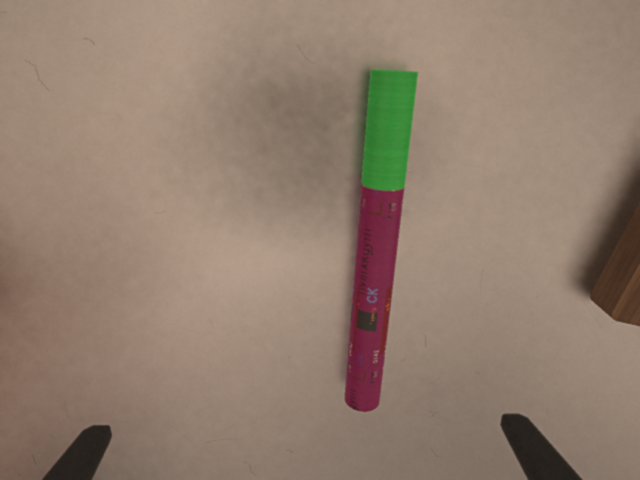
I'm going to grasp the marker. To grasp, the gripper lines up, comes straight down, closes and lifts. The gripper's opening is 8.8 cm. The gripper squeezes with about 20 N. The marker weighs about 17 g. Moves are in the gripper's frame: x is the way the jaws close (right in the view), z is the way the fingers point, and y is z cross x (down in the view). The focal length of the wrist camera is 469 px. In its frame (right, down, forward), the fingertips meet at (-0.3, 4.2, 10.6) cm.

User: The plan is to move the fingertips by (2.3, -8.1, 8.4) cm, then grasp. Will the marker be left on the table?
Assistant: Yes
